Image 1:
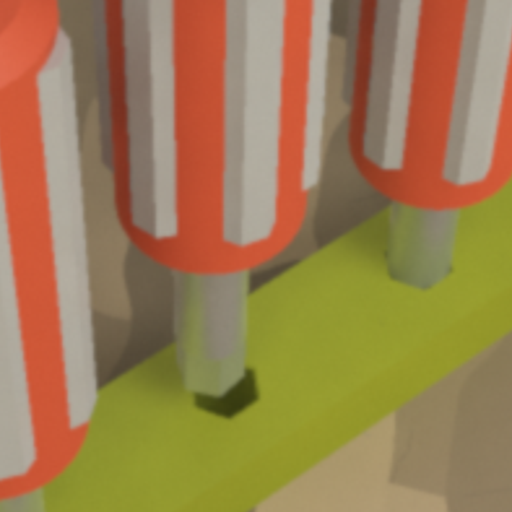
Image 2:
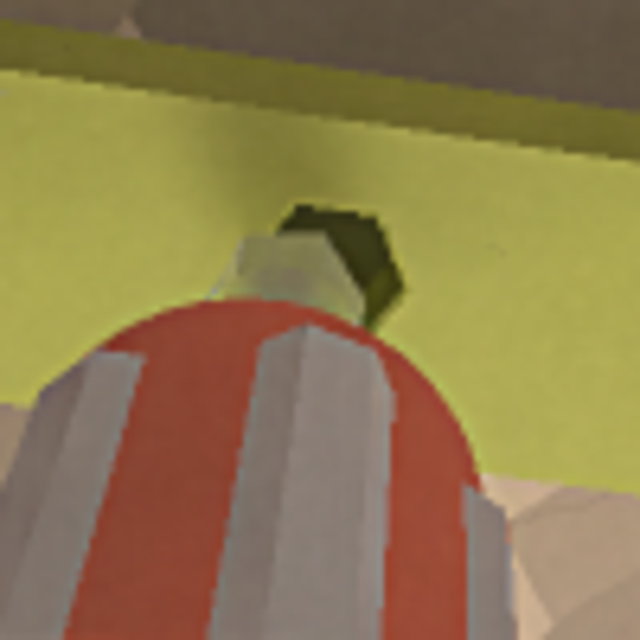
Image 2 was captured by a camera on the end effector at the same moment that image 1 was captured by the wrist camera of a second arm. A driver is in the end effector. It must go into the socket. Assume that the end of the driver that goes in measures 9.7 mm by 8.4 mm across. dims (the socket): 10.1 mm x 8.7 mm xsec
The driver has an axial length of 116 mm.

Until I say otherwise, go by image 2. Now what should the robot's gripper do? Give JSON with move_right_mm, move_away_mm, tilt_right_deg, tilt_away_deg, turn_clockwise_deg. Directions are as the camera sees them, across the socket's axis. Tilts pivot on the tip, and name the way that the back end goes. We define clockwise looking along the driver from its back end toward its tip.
{"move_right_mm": 2.3, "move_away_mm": 0.2, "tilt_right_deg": 0, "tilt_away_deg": 0, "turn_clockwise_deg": 8}
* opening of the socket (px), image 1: [224, 386]
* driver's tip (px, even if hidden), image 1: [210, 370]
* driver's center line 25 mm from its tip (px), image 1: [210, 265]
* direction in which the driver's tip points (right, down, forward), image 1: [-0.04, 0.62, 0.79]
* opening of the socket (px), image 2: [326, 276]
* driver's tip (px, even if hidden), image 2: [286, 296]
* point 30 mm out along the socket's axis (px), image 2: [306, 431]
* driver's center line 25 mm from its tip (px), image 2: [263, 428]
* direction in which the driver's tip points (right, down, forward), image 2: [0.00, -0.18, 0.98]
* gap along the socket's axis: 0.0061 m
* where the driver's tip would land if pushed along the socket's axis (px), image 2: [290, 268]
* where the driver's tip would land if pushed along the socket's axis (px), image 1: [210, 394]
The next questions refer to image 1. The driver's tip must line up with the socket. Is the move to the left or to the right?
right
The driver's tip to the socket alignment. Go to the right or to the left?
right
